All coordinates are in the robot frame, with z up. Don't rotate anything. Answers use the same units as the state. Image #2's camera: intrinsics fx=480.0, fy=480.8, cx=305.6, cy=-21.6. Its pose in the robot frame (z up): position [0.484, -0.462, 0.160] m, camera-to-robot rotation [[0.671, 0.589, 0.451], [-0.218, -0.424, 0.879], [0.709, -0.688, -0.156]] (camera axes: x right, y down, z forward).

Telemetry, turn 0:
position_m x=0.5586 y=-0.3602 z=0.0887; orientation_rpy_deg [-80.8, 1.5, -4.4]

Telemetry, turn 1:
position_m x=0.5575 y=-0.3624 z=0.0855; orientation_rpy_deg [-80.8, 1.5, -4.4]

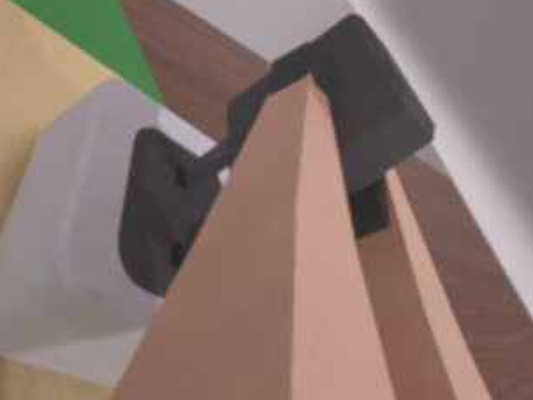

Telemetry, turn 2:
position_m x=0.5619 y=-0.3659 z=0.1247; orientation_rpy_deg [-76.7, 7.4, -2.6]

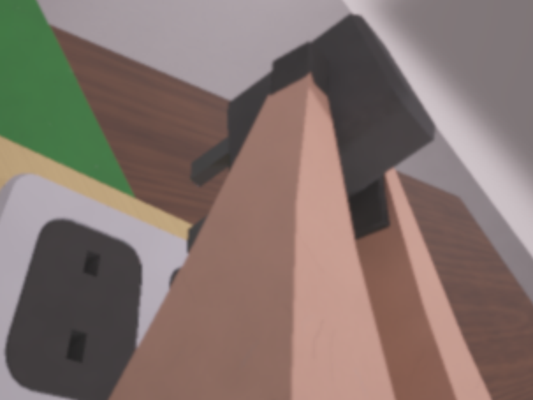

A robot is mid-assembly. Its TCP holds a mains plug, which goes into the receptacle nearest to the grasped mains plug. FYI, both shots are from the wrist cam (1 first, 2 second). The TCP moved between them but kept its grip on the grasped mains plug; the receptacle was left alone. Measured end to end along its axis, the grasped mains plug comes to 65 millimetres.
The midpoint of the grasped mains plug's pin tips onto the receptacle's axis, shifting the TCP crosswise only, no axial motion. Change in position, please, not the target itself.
x=-0.0012 y=0.0000 z=0.0000
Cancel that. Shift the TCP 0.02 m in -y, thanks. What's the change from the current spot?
x=0.0000 y=-0.0200 z=0.0000
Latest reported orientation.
[-76.7, 7.4, -2.6]
